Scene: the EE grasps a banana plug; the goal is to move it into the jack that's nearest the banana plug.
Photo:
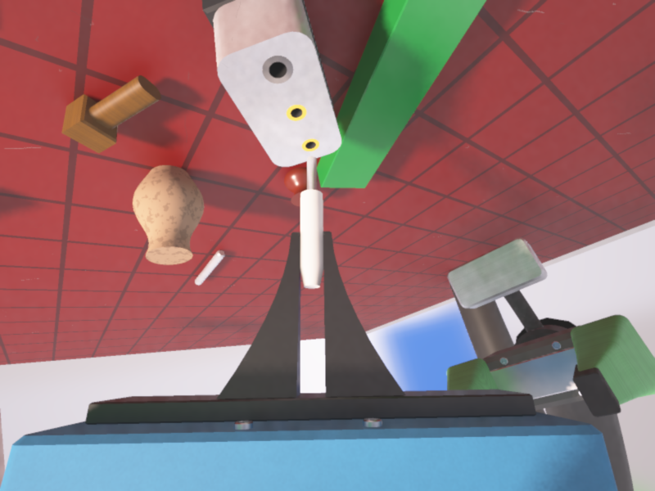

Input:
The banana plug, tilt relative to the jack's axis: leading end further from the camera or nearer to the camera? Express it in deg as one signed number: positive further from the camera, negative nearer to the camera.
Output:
-3

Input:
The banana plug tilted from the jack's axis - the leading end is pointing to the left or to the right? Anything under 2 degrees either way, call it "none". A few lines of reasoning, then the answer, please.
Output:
Leading end at (311, 157)
50 mm back along its center line: (311, 270)
If it were straight, that would be at (335, 265)
The difference has a component of 24.4 px to the left
At about 2.7 px/mm, that's 24.4 / 2.7 = 9.0 mm
Its rear end leans asin(9.0 / 50) = 10° that way, so its leading end points to the right
Answer: right

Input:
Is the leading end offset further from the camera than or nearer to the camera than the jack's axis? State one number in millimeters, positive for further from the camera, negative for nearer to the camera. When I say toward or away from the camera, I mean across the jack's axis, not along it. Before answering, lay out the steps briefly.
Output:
Leading end at (311, 157), jack at (310, 145)
Gap along the axis ≈ 3.0 mm
Pushed straight in, it lands at (310, 152)
Its miss has a component of 6.8 px further from the camera
Scale that way ≈ 1.6 px/mm
Offset = 6.8 / 1.6 = 4.2 mm
Answer: 4.2

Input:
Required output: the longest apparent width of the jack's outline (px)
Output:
11 px

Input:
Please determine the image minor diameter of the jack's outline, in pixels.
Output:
7 px

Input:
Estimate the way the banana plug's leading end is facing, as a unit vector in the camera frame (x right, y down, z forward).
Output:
[-0.02, -0.94, 0.34]
